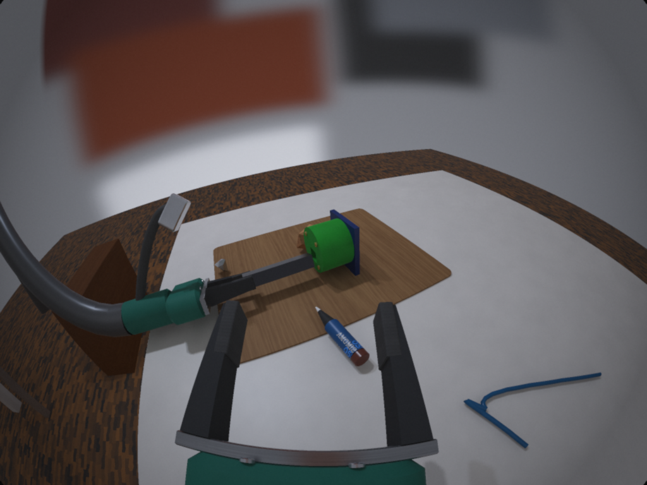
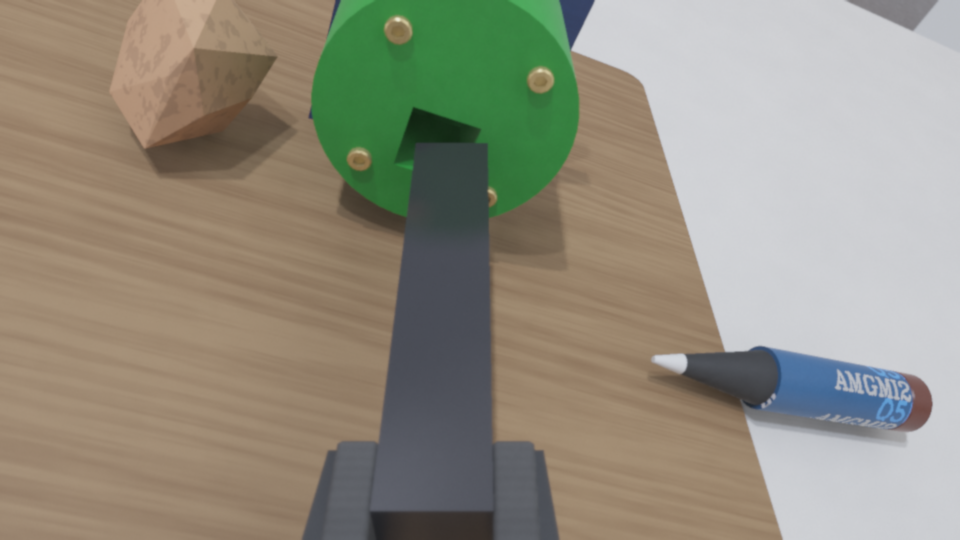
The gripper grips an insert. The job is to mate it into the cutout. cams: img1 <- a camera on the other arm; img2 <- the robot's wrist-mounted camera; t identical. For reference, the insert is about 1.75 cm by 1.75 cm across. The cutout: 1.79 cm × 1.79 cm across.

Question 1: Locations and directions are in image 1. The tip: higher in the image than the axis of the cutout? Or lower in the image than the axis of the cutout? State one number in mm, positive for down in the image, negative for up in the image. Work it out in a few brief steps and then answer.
Tip at (311, 259), cutout at (313, 255)
Gap along the axis ≈ 6.2 mm
Pushed straight in, it lands at (315, 258)
Its miss has a component of 3.4 px down in the image
Scale that way ≈ 0.72 px/mm
Offset = 3.4 / 0.72 = 4.7 mm
Answer: 4.7
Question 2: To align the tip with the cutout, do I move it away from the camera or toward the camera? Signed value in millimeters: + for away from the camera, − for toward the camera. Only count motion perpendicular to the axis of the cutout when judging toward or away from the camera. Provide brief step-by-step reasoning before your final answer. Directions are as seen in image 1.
Image 1: tip at (311, 259), cutout at (313, 255)
Image 2: tip at (452, 172), cutout at (436, 146)
Let g be the gap along the axis, d the offset away from image 1's camera, and s the offset downward in image 1
s ≈ 4.7 mm
In image 1 it looks 5.1 mm out along the axis: 0.96 g + 0.28 d = 5.1
In image 2 it looks 4.6 mm across the axis (right is positive): -0.93 d + 0.37 s = 4.6
Solving: g = 6.2 mm, d = -3.1 mm
Answer: 3.1
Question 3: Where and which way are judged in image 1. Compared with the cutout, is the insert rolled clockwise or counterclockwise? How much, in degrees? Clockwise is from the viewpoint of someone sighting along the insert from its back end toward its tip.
Counterclockwise, 20 degrees
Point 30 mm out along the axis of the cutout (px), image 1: (293, 261)
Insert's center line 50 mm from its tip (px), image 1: (276, 271)
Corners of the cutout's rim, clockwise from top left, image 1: (310, 246), (315, 252), (316, 263), (311, 257)
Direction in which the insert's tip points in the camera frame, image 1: [0.90, -0.29, 0.33]
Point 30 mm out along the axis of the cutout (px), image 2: (430, 220)
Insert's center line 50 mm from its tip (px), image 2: (445, 318)
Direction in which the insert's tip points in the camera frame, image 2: [0.00, -0.68, 0.73]
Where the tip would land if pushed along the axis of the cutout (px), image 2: (453, 159)
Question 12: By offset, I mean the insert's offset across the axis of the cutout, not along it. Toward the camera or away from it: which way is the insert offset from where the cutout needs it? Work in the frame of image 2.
Away
